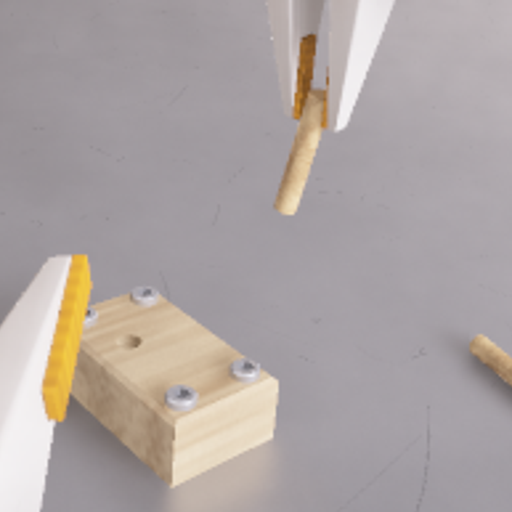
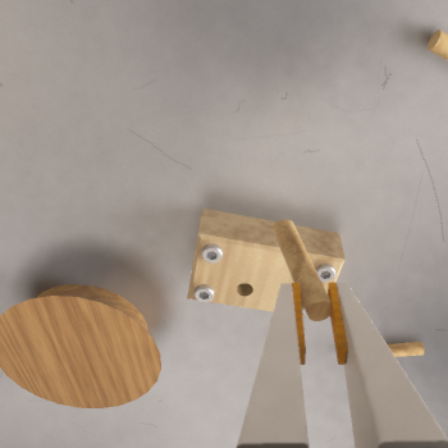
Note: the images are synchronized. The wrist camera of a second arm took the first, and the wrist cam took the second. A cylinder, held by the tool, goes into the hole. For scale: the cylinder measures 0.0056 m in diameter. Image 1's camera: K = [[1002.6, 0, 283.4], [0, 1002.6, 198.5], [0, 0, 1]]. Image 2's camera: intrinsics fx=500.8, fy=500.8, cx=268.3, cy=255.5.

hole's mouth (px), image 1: (128, 341)
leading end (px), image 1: (284, 208)
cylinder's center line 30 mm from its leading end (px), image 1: (318, 100)
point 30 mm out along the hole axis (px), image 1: (132, 224)
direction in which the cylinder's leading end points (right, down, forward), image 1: [-0.26, 0.82, 0.50]
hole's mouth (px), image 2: (244, 289)
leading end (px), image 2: (283, 228)
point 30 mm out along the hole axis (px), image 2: (242, 355)
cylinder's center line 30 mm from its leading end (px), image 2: (318, 305)
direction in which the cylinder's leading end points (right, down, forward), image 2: [-0.22, -0.59, 0.78]
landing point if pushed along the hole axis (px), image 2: (280, 182)
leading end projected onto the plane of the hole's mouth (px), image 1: (275, 293)

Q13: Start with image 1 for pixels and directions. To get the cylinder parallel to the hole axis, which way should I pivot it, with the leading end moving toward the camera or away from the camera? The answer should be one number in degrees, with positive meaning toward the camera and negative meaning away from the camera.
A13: 7

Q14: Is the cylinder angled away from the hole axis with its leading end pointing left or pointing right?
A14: left

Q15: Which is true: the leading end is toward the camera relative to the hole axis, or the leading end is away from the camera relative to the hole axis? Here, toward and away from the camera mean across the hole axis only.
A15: away
